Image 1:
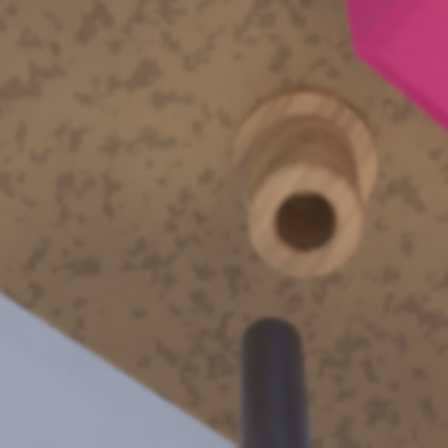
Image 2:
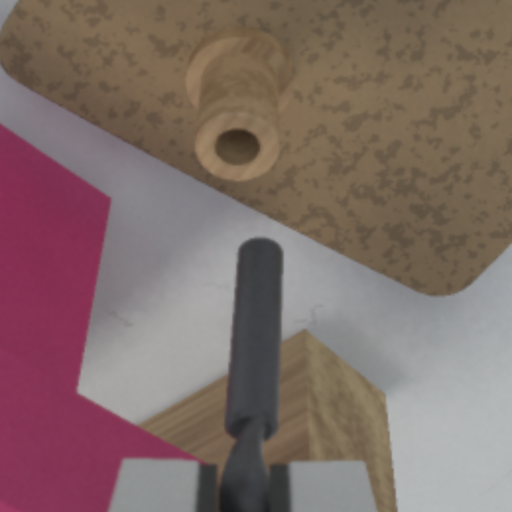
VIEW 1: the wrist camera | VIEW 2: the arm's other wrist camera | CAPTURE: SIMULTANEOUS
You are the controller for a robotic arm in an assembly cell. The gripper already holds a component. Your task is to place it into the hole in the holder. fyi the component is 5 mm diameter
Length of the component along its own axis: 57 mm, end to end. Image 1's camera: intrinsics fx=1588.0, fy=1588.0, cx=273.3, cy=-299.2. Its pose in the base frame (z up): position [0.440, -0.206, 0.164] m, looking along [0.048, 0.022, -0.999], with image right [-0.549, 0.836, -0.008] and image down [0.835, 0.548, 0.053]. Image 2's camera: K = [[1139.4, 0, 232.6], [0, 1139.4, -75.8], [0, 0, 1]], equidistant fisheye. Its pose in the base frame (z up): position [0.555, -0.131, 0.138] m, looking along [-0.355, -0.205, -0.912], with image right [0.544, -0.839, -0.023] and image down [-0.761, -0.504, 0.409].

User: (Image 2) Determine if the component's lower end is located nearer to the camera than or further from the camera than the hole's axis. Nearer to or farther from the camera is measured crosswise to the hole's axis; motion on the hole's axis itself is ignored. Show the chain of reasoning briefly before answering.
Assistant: Image 2: leading end at (260, 251), hole at (237, 148)
Image 1: leading end at (271, 345), hole at (306, 222)
Let g be the gap along the axis, d the offset away from image 2's camera, and s the offset to the right in image 2
s ≈ 3.0 mm
In image 2 it looks 11.2 mm out along the axis: 0.58 g + 0.81 d - 0.01 s = 11.2
In image 1 it looks 9.0 mm out along the axis: 0.36 g - 0.93 d - 0.04 s = 9.0
Solving: g = 21.5 mm, d = -1.5 mm
=> Nearer
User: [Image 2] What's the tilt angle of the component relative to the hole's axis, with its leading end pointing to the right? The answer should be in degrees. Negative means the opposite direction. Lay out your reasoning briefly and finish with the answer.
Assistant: Leading end at (260, 251)
30 mm back along its center line: (249, 465)
If it were straight, that would be at (259, 466)
The difference has a component of 10.2 px to the left
At about 11.37 px/mm, that's 10.2 / 11.37 = 0.9 mm
Its tail end leans asin(0.9 / 30) = 2° that way, so its leading end points to the right
=> 2
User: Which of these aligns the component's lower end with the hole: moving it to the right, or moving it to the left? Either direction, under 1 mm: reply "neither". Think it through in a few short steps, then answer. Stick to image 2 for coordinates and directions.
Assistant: Leading end at (260, 251), hole at (237, 148)
Gap along the axis ≈ 21.4 mm
Pushed straight in, it lands at (261, 139)
Its miss has a component of 23.7 px to the right
Scale that way ≈ 8.05 px/mm
Offset = 23.7 / 8.05 = 2.9 mm
=> Left
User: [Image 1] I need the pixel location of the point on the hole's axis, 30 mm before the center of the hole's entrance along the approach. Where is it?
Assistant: (311, 380)
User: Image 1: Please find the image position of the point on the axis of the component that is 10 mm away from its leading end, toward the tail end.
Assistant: (274, 409)
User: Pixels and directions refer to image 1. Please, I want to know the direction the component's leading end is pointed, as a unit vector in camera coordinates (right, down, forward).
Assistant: [-0.02, -0.05, 1.00]
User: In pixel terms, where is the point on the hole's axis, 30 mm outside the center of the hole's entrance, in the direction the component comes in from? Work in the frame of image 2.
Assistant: (231, 314)
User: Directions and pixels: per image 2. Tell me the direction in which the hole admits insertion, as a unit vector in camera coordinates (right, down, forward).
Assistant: [0.02, -0.41, 0.91]
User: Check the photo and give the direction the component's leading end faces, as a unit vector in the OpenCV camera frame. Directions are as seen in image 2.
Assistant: [0.05, -0.41, 0.91]
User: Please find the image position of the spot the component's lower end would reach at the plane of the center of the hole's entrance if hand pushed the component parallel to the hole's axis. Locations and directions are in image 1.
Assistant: (273, 238)
